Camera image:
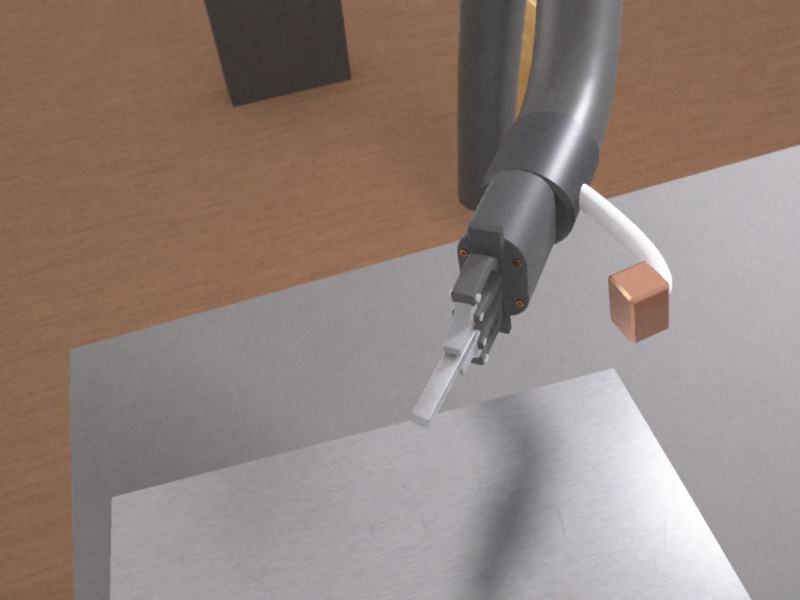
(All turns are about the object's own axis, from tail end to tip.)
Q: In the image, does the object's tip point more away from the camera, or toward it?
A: Toward
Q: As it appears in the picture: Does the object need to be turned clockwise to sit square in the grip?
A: No
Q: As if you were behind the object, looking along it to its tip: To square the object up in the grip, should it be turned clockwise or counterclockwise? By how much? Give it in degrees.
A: Clockwise, 11°
